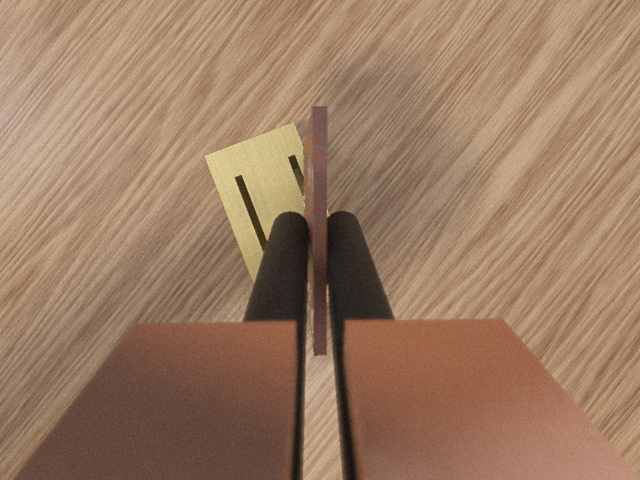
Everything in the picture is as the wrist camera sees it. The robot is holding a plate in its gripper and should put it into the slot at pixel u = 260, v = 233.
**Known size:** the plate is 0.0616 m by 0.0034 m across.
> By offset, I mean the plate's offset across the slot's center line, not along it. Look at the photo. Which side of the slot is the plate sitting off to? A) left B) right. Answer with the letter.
B
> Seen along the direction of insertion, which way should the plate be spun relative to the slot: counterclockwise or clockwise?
It should be spun counterclockwise.
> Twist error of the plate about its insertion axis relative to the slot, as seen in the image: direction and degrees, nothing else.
clockwise 20°
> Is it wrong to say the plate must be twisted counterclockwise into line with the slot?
No
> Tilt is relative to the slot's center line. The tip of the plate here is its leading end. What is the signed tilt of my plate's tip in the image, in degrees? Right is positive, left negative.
-3°
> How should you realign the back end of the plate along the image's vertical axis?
Tilt it up
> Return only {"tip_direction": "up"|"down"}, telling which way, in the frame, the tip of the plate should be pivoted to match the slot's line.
{"tip_direction": "down"}
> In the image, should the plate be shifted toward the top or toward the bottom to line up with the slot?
Toward the bottom
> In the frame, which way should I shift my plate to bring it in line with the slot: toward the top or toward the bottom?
bottom
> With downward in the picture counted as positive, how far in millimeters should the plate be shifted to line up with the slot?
+10 mm
